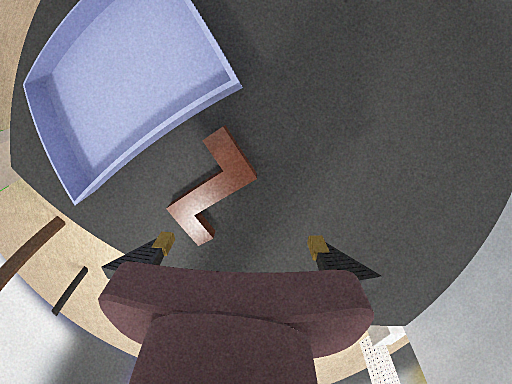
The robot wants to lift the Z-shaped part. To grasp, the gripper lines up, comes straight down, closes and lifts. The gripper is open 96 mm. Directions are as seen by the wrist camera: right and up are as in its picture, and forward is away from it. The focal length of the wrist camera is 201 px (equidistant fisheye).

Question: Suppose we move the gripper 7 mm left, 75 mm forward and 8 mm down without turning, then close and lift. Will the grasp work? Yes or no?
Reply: No

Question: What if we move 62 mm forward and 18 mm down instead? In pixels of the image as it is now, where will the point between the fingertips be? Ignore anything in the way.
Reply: [244, 242]

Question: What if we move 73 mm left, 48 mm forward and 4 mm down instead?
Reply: [171, 229]

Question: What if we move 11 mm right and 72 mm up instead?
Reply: [255, 135]

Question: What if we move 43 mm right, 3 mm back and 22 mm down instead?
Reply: [300, 269]

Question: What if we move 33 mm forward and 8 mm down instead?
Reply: [242, 239]

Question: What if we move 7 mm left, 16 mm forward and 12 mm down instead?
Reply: [233, 249]

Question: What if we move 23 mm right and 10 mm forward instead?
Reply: [272, 236]

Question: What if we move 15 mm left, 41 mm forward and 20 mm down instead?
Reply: [227, 249]
